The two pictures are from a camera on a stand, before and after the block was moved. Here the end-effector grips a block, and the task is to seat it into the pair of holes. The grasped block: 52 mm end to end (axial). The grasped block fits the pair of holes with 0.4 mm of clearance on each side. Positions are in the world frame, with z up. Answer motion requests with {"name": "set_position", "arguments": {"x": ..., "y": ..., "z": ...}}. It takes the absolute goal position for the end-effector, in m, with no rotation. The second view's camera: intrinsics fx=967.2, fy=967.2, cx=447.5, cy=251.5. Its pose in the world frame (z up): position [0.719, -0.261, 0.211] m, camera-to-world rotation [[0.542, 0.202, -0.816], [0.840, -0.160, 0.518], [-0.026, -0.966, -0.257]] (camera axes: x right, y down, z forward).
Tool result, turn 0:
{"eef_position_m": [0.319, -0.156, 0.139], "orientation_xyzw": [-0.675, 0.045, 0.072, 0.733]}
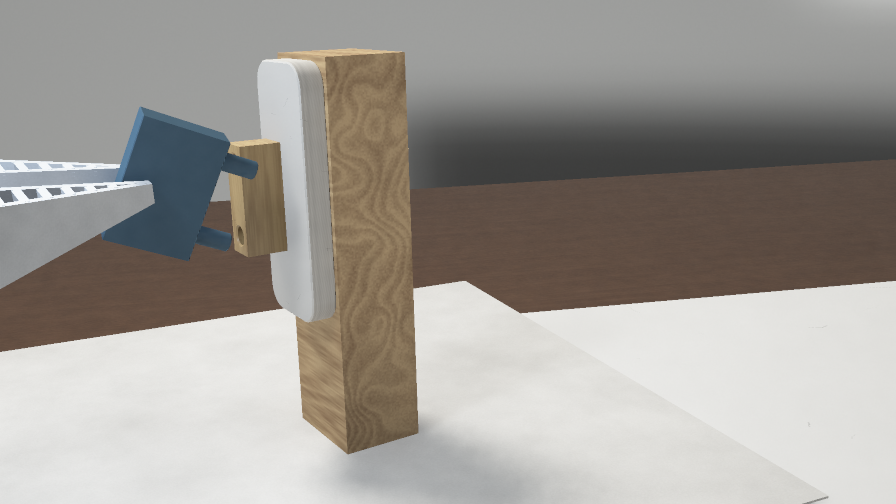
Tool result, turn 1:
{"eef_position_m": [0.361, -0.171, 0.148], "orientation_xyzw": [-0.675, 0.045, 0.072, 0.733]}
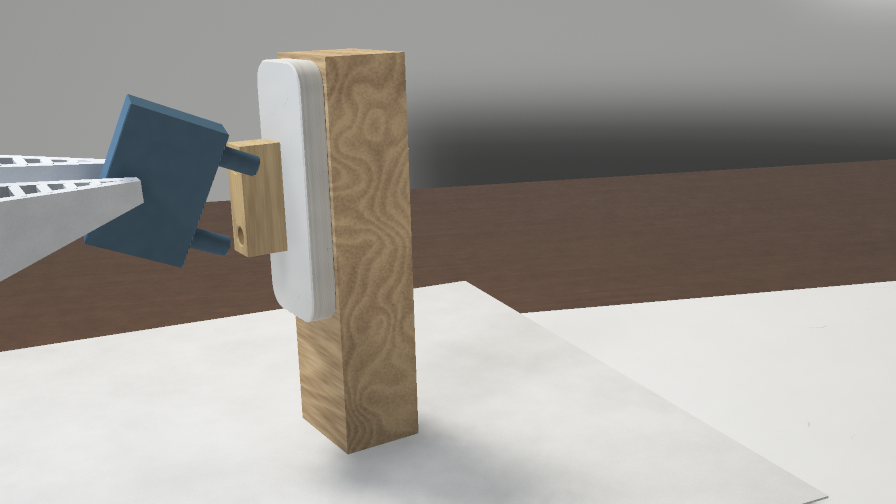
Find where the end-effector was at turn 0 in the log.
[0.319, -0.156, 0.139]

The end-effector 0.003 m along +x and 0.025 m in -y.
{"name": "set_position", "arguments": {"x": 0.364, "y": -0.196, "z": 0.148}}

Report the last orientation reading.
[-0.675, 0.045, 0.072, 0.733]
